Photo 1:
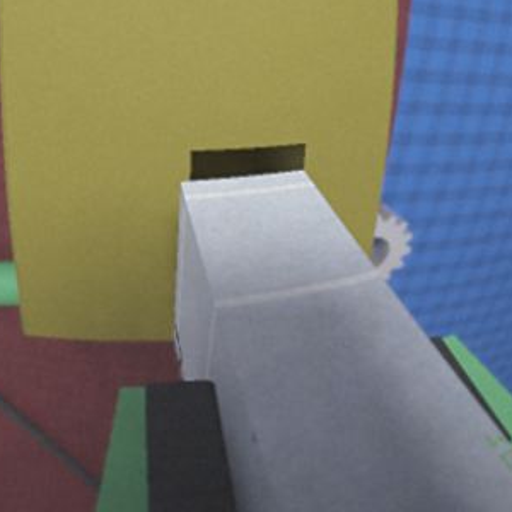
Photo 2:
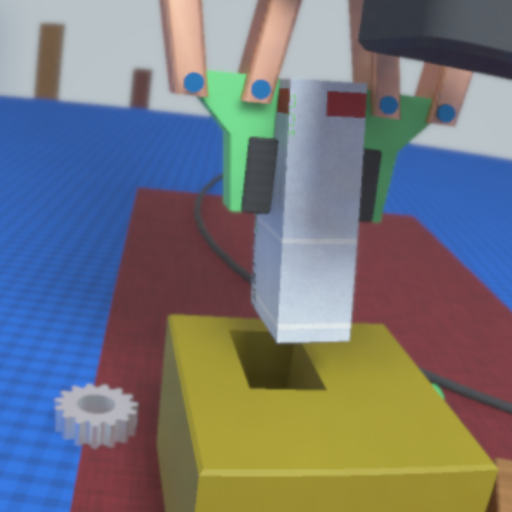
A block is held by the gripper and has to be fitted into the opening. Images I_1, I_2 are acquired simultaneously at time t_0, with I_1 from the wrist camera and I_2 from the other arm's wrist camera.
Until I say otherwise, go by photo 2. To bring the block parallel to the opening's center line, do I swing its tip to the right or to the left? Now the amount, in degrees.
5° left
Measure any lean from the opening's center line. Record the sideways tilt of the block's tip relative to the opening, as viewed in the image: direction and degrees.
Right, 5°
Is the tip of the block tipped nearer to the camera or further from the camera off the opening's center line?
Nearer
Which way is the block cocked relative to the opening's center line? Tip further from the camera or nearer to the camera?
Nearer
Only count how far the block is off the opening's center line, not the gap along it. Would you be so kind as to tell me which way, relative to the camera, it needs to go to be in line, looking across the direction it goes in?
Away from the camera
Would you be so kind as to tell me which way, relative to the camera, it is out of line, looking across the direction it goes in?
Toward the camera
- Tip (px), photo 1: x=234, y=261
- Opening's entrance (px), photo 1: x=244, y=233
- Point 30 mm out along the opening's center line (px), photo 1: x=287, y=347
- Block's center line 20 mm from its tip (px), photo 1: x=271, y=357
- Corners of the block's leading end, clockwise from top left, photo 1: x=180, y=181, x=303, y=169, x=277, y=320, x=173, y=333
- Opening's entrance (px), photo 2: x=274, y=358
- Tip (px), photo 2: x=297, y=321
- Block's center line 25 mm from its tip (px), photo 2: x=303, y=223
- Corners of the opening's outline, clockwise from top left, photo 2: x=228, y=329, x=295, y=332, x=327, y=390, x=249, y=388
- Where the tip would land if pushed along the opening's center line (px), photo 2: x=290, y=362
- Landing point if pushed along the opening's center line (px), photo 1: x=223, y=225
